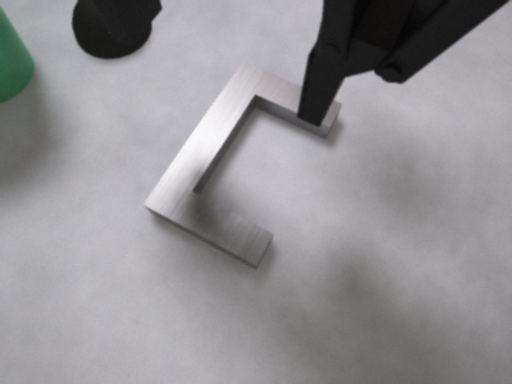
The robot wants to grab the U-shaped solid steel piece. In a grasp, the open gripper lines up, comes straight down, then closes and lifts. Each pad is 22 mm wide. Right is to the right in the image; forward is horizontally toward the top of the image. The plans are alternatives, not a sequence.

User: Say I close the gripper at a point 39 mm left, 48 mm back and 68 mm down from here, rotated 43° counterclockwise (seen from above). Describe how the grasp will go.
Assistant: A finger hits the U-shaped solid steel piece on the way in.

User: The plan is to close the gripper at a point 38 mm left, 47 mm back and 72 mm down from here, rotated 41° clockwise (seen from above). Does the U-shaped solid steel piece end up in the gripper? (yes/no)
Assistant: no

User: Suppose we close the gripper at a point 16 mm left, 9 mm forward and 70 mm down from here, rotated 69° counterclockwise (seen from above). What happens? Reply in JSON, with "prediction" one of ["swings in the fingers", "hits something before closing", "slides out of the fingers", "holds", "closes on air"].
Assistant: {"prediction": "hits something before closing"}

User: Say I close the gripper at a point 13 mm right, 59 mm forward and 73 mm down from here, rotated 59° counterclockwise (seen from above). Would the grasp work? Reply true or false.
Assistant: false
